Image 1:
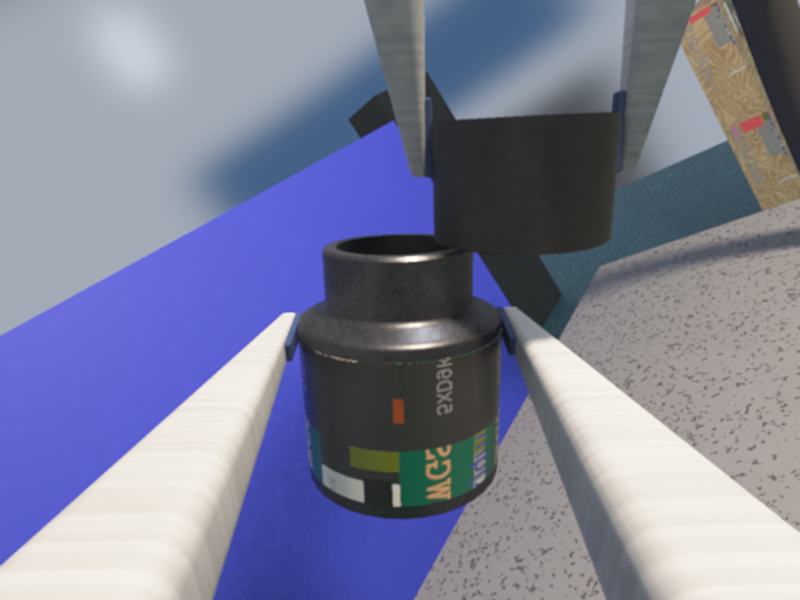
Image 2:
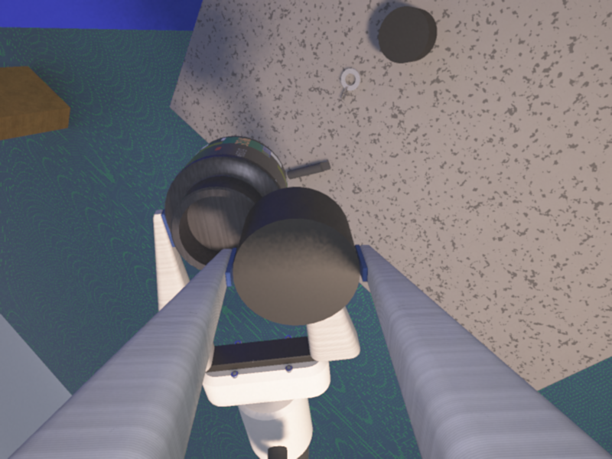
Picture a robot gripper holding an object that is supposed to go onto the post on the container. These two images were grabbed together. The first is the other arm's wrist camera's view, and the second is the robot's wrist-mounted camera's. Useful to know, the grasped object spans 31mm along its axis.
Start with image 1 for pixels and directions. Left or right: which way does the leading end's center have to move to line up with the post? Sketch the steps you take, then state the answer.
Leading end at (519, 235), post at (397, 243)
Gap along the axis ≈ 2.0 mm
Pushed straight on, it lands at (519, 243)
Its miss has a component of 121.7 px right
Scale that way ≈ 3.62 px/mm
Offset = 121.7 / 3.62 = 33.6 mm
So: left
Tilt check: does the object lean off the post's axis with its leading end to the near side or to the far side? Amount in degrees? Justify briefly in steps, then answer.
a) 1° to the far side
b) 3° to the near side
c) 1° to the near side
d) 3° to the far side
Leading end at (519, 235)
30 mm back along its center line: (522, 119)
If it were straight, that would be at (523, 119)
The difference has a component of 0.8 px to the near side
At about 0.54 px/mm, that's 0.8 / 0.54 = 1.5 mm
Its rear end leans asin(1.5 / 30) = 3° that way, so its leading end points to the far side
So: d
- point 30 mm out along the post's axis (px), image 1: (394, 132)
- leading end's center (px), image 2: (296, 236)
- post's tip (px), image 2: (219, 233)
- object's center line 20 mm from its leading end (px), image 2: (296, 260)
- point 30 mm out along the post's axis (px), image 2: (205, 268)
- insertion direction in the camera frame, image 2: [-0.03, -0.41, 0.91]
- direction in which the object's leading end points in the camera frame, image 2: [-0.02, -0.45, 0.89]
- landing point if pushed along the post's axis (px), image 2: (296, 234)
